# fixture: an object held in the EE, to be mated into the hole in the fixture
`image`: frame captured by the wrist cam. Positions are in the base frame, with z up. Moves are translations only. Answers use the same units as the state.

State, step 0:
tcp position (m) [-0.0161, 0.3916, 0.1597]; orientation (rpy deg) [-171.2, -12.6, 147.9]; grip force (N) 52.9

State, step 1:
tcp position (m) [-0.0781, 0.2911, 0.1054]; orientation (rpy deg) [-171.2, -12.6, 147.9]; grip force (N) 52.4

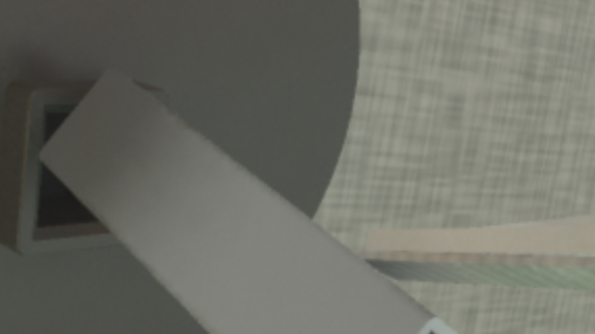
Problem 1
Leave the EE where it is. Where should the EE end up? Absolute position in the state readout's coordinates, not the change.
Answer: [-0.0781, 0.2911, 0.1054]
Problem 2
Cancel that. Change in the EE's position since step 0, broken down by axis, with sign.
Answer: [-0.0620, -0.1005, -0.0543]
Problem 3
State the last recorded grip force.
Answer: 52.4 N
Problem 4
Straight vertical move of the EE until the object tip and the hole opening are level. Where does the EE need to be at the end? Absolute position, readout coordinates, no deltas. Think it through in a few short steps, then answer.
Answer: Now at [-0.0781, 0.2911, 0.1054]
Move by [0.0000, 0.0000, -0.0044]
x: -0.0781 + 0.0000 = -0.0781
y: 0.2911 + 0.0000 = 0.2911
z: 0.1054 - 0.0044 = 0.1010
Answer: [-0.0781, 0.2911, 0.1010]
